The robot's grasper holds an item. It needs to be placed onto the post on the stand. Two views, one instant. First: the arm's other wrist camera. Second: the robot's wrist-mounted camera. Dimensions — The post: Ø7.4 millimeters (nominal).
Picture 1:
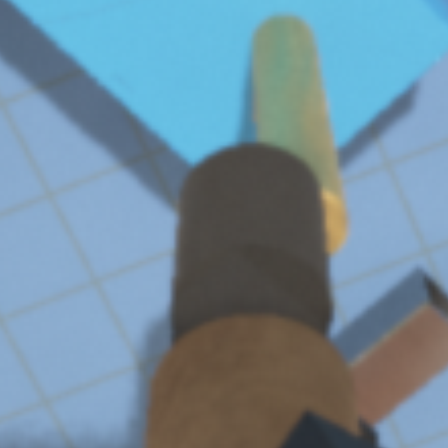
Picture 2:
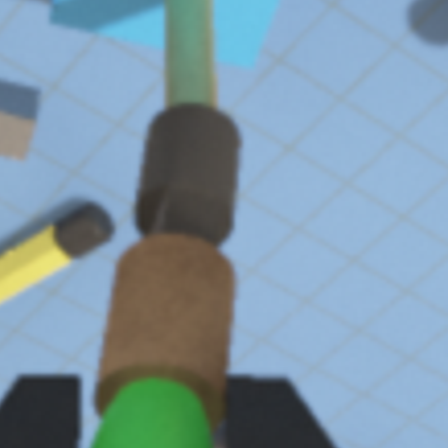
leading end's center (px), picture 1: (251, 203)
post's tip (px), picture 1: (306, 229)
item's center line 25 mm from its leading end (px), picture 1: (252, 405)
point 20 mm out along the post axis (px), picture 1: (322, 360)
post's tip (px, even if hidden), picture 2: (192, 167)
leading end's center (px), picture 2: (194, 138)
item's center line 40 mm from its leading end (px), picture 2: (161, 383)
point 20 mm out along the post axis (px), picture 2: (194, 276)
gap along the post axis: 0.8 mm
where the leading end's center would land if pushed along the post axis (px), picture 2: (193, 134)
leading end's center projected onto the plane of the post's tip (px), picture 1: (251, 199)
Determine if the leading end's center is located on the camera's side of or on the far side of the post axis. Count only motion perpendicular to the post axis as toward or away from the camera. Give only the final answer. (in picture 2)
camera's side
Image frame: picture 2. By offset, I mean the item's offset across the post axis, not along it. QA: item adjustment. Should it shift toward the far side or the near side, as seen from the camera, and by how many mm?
Far side, 5.5 mm
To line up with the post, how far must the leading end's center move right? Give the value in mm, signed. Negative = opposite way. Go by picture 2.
-0.3
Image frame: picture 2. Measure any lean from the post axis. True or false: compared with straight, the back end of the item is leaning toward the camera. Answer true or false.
false
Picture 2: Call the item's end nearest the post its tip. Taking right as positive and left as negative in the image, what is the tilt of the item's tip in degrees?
6°
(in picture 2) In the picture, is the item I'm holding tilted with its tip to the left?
No
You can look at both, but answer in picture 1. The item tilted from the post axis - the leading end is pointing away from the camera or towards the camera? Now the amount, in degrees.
towards, 6°
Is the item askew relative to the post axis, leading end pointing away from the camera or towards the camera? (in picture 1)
towards
